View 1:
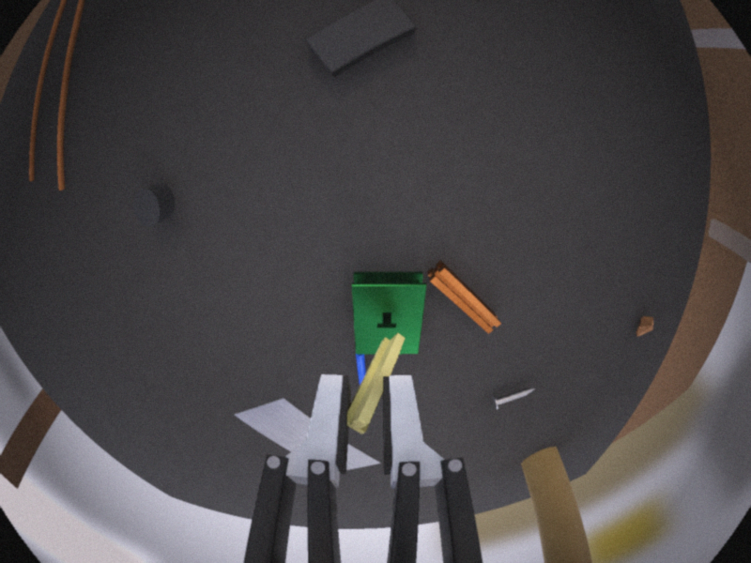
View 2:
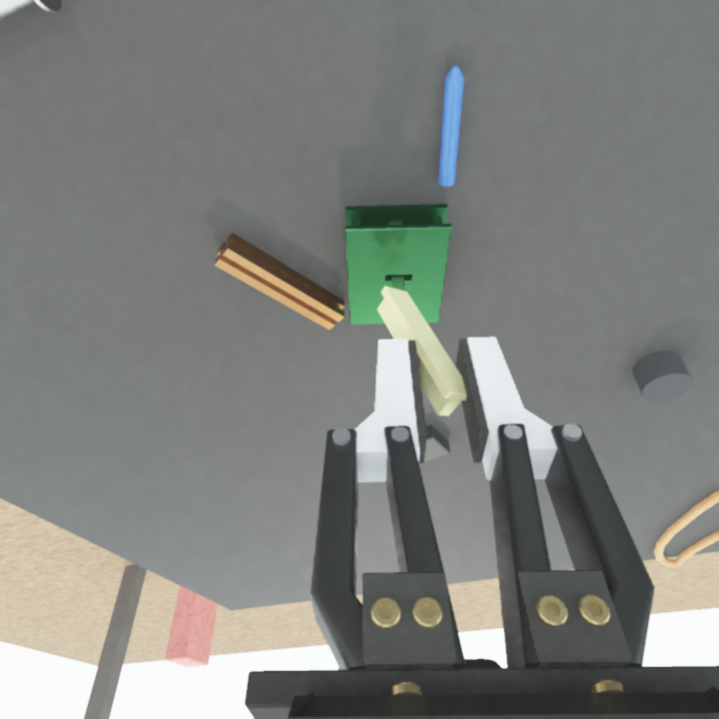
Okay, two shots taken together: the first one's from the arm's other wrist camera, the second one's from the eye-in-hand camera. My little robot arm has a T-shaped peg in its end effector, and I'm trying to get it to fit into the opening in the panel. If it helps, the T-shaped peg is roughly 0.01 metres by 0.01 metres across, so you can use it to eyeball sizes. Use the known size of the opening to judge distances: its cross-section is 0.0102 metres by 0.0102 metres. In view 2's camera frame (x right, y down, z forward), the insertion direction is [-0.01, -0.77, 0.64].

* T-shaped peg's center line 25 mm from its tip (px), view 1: x=379, y=376
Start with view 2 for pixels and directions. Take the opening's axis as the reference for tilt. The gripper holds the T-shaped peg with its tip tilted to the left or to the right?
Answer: The tip is tilted to the left.
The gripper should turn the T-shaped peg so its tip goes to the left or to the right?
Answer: So the tip goes to the right.
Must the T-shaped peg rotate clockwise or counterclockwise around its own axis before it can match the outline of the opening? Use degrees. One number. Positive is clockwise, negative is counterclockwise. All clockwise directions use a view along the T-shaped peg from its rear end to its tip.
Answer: -31.7
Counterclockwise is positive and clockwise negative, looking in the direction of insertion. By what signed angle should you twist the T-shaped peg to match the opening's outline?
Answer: +31.7°
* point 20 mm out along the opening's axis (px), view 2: x=401, y=322
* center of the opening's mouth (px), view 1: x=386, y=320
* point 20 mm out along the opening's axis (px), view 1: x=388, y=346
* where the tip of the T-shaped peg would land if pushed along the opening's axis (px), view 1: x=394, y=325
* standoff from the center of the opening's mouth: 11.6 mm
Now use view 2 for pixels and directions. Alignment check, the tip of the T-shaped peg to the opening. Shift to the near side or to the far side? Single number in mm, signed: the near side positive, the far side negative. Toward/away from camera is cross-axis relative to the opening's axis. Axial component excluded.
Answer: -4.0
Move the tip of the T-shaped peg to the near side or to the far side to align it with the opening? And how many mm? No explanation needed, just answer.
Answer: far side, 4.0 mm
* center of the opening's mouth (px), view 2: x=398, y=285
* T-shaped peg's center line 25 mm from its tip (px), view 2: x=416, y=346
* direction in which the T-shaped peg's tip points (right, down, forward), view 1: [0.34, -0.48, 0.81]
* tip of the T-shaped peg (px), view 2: x=388, y=298
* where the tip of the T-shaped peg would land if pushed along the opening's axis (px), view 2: x=387, y=277
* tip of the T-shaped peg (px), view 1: x=396, y=340
